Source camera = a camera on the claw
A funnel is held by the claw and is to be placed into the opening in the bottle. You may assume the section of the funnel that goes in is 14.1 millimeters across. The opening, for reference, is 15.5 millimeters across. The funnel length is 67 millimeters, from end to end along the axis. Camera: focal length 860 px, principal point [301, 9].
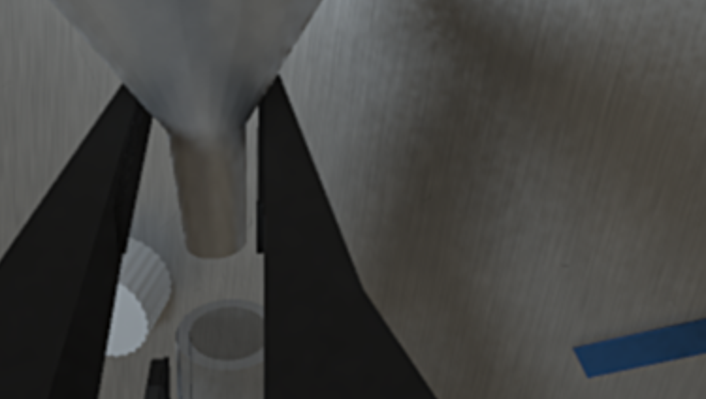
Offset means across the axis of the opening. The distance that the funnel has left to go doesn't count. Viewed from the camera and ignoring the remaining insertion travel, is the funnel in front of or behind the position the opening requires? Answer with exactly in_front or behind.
in_front

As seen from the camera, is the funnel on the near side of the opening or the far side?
near

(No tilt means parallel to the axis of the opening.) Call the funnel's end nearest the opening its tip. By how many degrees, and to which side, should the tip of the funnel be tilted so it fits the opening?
3.6° to the left

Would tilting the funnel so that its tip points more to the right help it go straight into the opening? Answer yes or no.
no

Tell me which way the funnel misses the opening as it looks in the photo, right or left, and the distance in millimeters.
Left, 2.4 millimeters

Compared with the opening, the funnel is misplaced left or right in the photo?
Left

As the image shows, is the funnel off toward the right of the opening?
No
